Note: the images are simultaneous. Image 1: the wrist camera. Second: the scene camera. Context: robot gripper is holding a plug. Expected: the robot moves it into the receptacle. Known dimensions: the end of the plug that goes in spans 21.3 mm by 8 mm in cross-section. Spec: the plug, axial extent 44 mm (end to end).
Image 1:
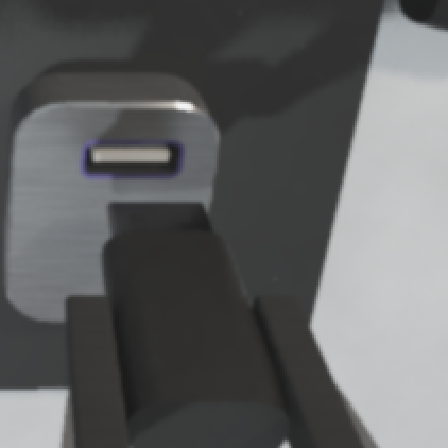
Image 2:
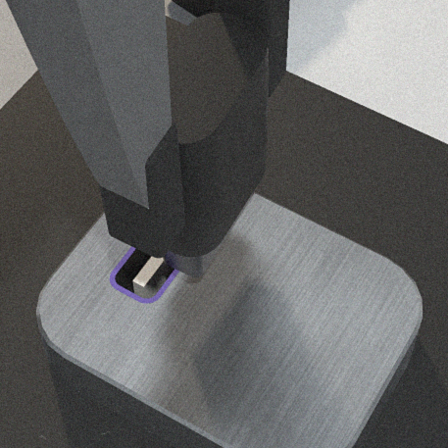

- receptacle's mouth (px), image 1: (132, 159)
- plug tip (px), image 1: (154, 215)
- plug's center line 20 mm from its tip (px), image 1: (174, 296)
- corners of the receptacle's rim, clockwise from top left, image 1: (85, 143), (181, 143), (177, 175), (83, 175)
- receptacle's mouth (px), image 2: (163, 247)
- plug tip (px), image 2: (209, 225)
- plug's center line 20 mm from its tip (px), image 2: (206, 164)
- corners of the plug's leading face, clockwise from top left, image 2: (218, 172), (256, 190), (199, 281), (159, 262)
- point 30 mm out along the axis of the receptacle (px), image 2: (154, 149)
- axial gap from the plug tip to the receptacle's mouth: 8.5 mm
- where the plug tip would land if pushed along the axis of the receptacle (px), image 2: (210, 250)
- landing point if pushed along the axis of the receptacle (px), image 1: (145, 187)
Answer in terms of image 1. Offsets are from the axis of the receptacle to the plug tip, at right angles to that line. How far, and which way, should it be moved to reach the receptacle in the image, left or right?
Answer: 1.0 mm left
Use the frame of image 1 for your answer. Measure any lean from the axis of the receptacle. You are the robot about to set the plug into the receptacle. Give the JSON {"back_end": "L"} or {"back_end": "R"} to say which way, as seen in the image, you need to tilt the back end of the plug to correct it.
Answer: {"back_end": "R"}
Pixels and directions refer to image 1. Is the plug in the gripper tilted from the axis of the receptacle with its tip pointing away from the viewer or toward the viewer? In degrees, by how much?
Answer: 0°
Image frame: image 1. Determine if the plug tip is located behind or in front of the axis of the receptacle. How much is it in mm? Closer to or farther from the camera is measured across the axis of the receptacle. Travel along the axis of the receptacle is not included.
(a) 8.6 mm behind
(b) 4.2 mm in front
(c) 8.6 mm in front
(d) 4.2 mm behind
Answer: a
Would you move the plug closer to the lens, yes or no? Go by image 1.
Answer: Yes
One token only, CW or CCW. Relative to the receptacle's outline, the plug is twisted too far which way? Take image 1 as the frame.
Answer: CCW
